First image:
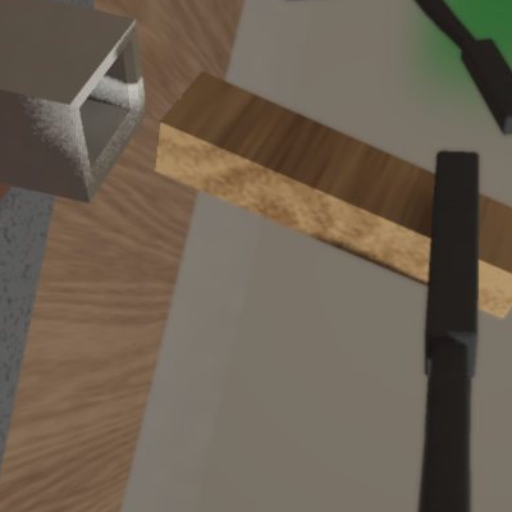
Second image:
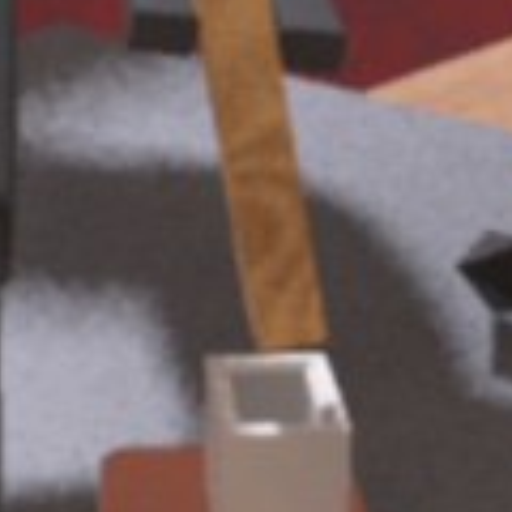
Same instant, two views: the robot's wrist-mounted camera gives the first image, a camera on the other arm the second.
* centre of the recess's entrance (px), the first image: [112, 110]
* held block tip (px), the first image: [178, 120]
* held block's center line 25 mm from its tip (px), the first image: [314, 178]
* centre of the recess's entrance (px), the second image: [274, 392]
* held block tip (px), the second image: [286, 328]
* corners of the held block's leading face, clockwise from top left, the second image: [248, 316], [312, 304], [327, 340], [259, 352]
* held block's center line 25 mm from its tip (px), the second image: [262, 189]
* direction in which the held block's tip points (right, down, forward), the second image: [0.21, 0.95, 0.24]
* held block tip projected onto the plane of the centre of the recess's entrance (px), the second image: [285, 389]
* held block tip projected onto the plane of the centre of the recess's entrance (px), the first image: [109, 104]
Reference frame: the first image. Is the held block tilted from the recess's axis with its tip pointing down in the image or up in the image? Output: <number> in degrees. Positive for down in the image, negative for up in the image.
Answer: -11
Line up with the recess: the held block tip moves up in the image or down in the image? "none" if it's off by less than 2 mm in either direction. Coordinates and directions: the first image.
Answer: none
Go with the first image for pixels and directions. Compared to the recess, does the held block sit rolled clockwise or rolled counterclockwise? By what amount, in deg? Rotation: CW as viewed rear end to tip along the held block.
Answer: 1° clockwise
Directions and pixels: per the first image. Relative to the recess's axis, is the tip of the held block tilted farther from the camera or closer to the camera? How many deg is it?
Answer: 2° closer
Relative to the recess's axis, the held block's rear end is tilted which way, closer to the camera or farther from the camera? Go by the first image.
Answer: farther
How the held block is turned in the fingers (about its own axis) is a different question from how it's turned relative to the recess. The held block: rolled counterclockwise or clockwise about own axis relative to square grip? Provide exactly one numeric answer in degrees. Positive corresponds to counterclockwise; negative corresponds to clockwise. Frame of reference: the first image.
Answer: -2
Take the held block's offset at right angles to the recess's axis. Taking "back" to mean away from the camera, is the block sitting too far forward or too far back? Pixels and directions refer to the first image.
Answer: too far forward
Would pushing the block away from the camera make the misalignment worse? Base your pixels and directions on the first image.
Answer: No
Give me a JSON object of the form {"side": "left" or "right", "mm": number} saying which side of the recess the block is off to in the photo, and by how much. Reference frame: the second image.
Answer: {"side": "right", "mm": 1.8}
